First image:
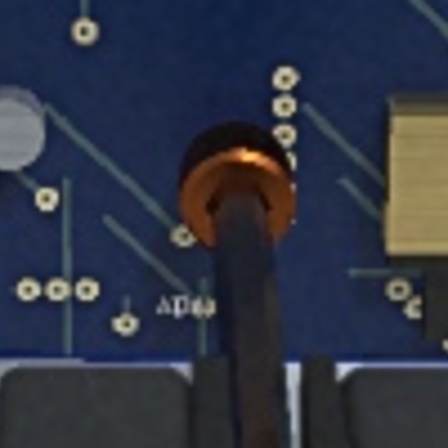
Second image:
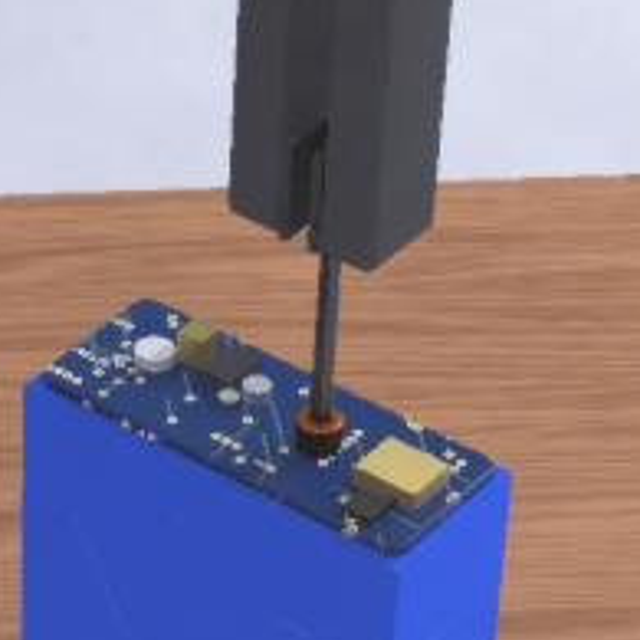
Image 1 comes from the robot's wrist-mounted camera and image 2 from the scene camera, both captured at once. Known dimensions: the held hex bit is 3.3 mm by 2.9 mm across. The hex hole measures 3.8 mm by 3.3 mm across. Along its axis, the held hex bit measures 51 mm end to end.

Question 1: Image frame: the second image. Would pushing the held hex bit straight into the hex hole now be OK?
Yes. It's lined up and straight, so push it straight in.
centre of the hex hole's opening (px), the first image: (238, 207)
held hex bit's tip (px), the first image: (240, 217)
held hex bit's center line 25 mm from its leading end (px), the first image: (256, 419)
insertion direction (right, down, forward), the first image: [0.00, -0.36, 0.93]
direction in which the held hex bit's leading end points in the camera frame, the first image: [0.00, -0.36, 0.93]
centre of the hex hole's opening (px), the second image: (319, 416)
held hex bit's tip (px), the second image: (320, 409)
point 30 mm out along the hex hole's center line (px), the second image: (331, 239)
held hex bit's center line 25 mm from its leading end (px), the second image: (330, 261)
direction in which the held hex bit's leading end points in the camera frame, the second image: [-0.02, 0.82, 0.58]
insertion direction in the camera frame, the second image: [-0.02, 0.81, 0.58]
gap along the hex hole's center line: 1.3 mm
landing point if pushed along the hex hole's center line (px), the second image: (320, 417)
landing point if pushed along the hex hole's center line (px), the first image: (240, 208)
